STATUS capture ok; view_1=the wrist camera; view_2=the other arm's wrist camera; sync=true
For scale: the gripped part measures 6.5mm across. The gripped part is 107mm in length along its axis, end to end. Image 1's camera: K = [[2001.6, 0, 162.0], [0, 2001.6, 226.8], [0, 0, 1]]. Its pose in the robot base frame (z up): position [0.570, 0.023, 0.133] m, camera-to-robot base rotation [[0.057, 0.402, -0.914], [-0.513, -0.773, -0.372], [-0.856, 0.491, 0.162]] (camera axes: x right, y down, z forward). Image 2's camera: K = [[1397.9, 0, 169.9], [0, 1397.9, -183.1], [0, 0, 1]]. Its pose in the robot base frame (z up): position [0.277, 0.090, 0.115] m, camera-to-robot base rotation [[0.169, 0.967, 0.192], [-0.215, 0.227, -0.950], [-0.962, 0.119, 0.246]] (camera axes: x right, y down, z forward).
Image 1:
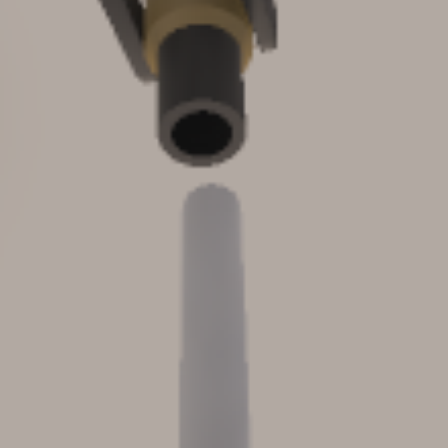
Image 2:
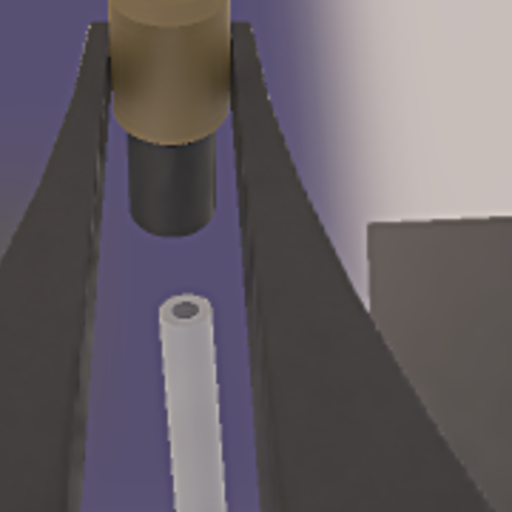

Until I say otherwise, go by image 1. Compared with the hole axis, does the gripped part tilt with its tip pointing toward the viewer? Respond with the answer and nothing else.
No

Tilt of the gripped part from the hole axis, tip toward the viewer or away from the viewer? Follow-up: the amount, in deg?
Away, 15°

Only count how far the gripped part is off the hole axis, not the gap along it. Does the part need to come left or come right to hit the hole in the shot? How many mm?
Left, 0.8 mm

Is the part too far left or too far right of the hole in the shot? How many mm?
Right, 0.8 mm

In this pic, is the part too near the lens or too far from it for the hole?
Too near

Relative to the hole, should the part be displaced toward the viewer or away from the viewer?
Away from the viewer
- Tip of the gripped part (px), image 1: [211, 210]
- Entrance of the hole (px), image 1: [201, 134]
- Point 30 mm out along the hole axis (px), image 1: [208, 321]
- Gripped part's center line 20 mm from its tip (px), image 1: [212, 305]
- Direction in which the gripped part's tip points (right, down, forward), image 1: [0.01, -0.49, 0.87]
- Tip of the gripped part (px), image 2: [185, 310]
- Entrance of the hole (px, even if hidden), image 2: [172, 205]
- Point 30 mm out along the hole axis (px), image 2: [174, 375]
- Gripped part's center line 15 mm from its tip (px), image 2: [193, 413]
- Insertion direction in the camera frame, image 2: [-0.01, -0.87, -0.49]
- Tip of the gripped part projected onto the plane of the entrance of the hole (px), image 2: [184, 218]
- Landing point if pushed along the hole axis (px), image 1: [208, 117]

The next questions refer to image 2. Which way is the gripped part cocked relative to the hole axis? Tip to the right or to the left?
Left

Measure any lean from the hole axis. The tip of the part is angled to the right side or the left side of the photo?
It is angled to the left side.

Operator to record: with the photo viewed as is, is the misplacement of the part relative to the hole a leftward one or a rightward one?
Rightward
